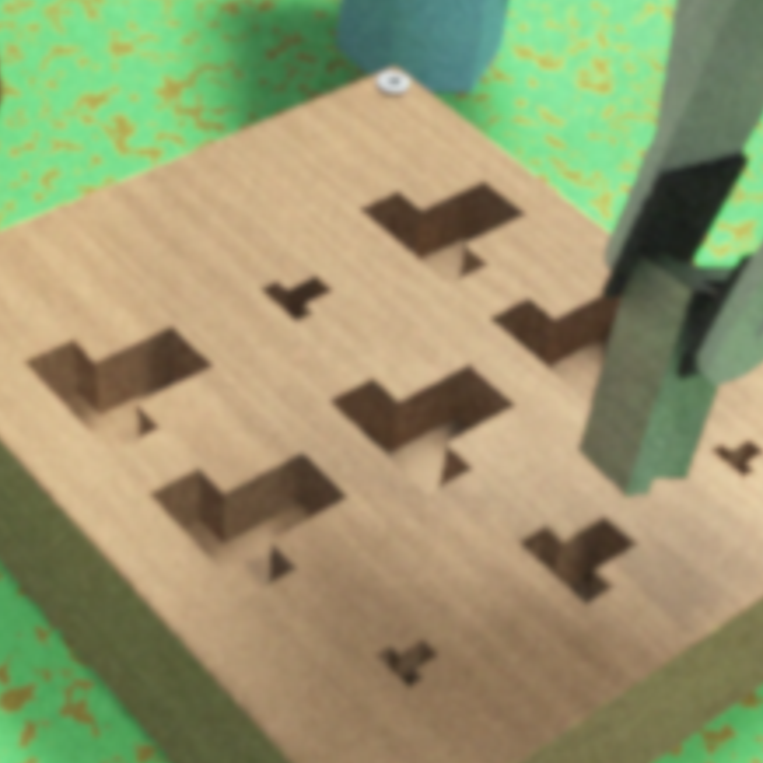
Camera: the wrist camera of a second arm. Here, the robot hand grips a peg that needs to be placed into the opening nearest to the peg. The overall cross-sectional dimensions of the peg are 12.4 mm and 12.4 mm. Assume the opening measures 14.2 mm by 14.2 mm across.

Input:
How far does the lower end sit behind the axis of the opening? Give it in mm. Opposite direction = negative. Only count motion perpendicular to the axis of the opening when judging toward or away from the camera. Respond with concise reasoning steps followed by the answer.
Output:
Lower end at (639, 471), opening at (586, 550)
Gap along the axis ≈ 22.3 mm
Pushed straight in, it lands at (603, 578)
Its miss has a component of 22.3 px toward the viewer
Scale that way ≈ 5.11 px/mm
Offset = 22.3 / 5.11 = 4.4 mm
Final answer: -4.4
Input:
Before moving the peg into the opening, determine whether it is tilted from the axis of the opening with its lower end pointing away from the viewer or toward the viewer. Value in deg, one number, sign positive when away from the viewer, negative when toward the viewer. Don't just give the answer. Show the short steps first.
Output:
Lower end at (639, 471)
20 mm back along its center line: (685, 329)
If it were straight, that would be at (678, 357)
The difference has a component of 36.6 px away from the viewer
At about 5.33 px/mm, that's 36.6 / 5.33 = 6.9 mm
Its upper end leans asin(6.9 / 20) = 20° that way, so its lower end points toward the viewer
Final answer: -20
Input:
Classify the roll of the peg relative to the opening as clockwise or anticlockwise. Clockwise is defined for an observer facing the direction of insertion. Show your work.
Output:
Across its lower end, its midline runs from (600, 473) to (677, 469)
Matched to the opening, that would run from (610, 480) to (667, 463)
So it's rolled about 18° clockwise
Final answer: Clockwise
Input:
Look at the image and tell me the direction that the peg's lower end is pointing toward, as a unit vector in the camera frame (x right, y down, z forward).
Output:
[-0.17, 0.80, 0.58]
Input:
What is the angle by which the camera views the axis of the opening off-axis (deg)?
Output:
43°
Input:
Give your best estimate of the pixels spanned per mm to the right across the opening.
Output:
6.9
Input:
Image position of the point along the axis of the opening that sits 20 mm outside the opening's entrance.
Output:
(617, 454)
